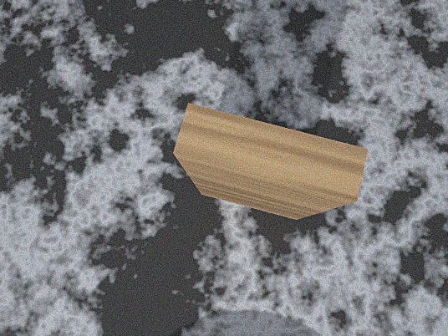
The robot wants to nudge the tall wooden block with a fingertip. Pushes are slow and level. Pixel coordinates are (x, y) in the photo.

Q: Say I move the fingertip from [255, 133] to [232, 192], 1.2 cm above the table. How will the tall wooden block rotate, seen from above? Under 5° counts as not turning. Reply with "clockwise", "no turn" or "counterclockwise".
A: counterclockwise
